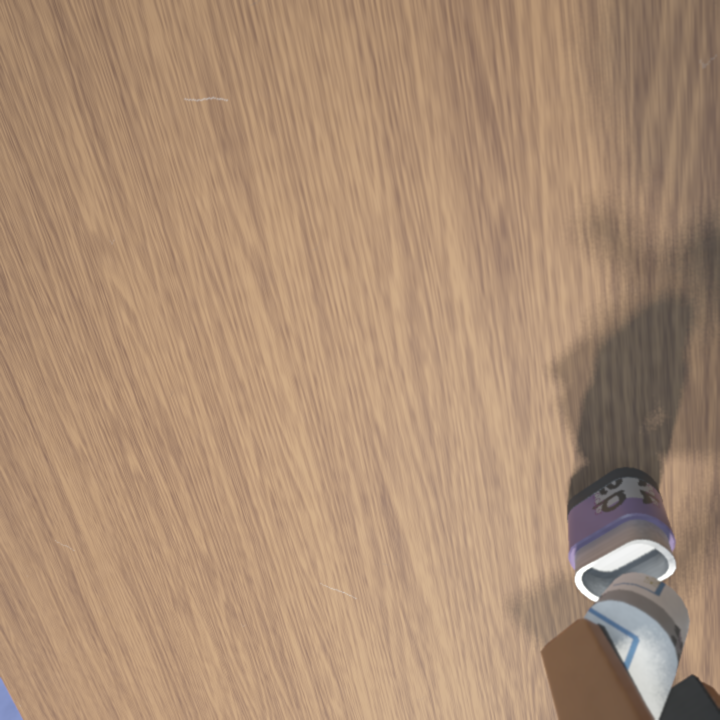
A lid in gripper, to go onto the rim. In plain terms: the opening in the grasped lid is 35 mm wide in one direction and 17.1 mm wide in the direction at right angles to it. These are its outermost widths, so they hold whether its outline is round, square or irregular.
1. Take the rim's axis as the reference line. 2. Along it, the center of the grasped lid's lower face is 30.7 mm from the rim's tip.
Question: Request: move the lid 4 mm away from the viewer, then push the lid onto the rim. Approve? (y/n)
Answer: No. Tilt the lid's tail end 12° to the right and 28° away from the viewer, pivoting on its leading end. Twist it 30° clockwise, as seen from its tail end. Then make that move, and guide it straight on.
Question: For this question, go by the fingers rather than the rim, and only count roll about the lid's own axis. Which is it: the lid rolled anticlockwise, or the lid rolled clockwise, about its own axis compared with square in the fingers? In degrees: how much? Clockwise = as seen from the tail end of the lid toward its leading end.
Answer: 25° anticlockwise
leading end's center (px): (635, 639)
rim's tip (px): (622, 572)
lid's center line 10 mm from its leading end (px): (628, 652)
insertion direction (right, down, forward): [0.39, -0.31, 0.87]
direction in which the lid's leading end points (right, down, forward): [0.65, 0.13, 0.75]
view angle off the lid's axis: 23°
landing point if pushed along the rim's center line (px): (622, 562)
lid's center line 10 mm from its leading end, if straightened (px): (641, 671)
